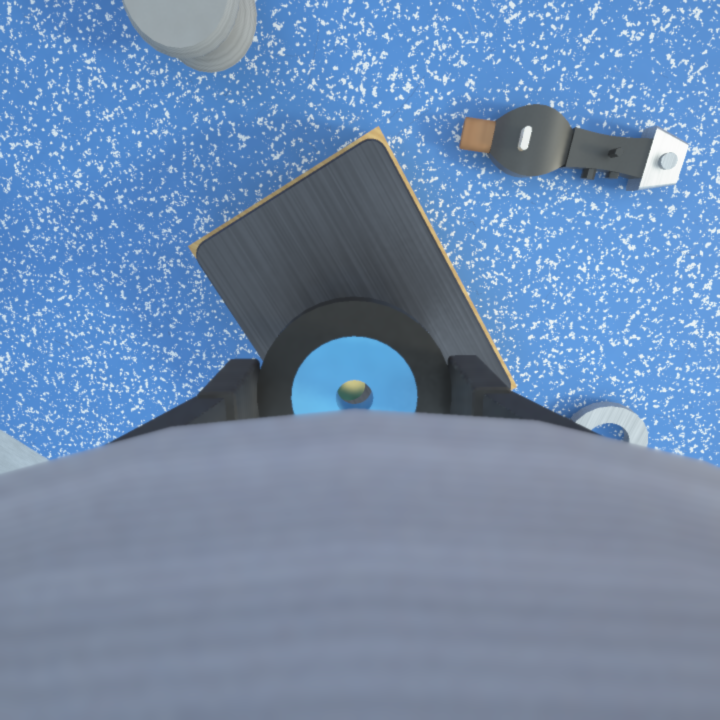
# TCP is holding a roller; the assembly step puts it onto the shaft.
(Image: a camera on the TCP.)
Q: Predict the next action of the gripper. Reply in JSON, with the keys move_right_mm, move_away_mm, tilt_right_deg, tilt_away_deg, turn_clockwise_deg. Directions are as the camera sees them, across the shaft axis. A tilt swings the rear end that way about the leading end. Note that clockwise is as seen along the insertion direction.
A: {"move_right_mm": -1.6, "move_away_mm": -0.1, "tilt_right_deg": 0, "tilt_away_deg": 0, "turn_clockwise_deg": 0}
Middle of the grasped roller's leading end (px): [354, 387]
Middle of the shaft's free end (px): [348, 384]
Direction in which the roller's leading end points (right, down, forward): [-0.02, -0.25, 0.97]
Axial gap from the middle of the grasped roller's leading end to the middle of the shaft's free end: 2 mm
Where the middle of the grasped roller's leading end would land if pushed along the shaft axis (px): [354, 385]
